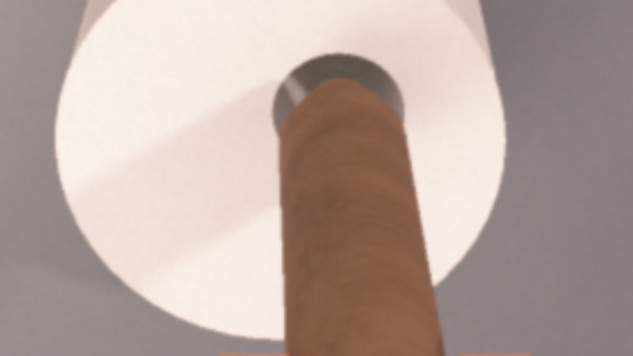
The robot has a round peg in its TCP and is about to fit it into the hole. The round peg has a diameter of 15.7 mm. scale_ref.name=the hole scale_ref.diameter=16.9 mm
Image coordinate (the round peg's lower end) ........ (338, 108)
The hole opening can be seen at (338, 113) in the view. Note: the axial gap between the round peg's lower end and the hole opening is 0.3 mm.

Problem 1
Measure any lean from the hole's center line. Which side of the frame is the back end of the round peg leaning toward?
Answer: Right
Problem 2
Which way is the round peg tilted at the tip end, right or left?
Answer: Left
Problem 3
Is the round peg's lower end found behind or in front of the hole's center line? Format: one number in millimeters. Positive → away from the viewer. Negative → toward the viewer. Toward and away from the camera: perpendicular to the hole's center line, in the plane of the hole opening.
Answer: -0.9
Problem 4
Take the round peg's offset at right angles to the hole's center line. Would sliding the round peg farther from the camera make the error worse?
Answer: No
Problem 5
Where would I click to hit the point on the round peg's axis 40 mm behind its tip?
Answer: (358, 291)
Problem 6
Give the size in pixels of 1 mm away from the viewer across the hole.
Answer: 7.1
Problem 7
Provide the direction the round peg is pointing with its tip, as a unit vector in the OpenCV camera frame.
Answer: [-0.03, -0.28, 0.96]
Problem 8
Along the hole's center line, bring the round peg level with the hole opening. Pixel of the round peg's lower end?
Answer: (338, 107)
